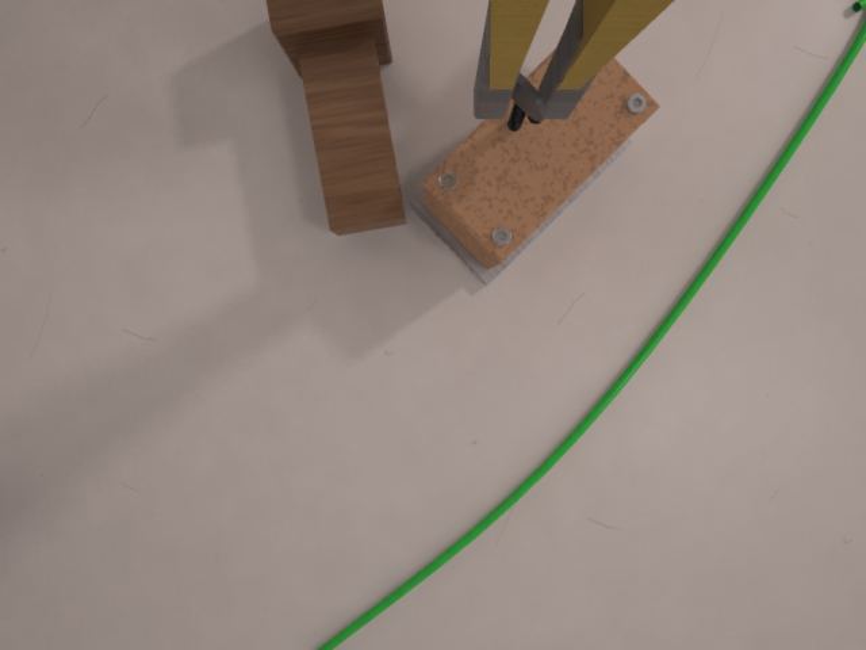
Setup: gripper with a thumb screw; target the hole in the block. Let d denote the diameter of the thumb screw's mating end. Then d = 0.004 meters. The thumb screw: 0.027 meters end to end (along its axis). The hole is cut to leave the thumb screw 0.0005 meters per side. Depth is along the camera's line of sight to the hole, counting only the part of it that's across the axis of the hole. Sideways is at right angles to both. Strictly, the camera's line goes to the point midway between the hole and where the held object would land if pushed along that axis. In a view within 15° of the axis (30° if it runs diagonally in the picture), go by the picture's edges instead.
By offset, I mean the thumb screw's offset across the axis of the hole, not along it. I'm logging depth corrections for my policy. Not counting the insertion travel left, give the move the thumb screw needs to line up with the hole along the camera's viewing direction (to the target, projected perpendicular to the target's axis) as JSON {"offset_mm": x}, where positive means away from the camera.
{"offset_mm": 5.3}
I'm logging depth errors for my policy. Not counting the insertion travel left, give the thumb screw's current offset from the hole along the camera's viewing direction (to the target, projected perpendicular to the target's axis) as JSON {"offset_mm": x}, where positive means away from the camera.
{"offset_mm": -5.3}
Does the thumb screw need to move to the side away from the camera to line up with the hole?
Yes
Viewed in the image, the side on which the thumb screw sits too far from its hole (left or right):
Left
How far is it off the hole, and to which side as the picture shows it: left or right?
4.2 mm to the left
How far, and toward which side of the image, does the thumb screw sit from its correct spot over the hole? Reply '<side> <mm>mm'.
left 4.2mm
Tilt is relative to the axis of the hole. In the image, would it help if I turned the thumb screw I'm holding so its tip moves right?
No
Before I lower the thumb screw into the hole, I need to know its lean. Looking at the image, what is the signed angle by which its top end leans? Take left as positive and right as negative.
2°
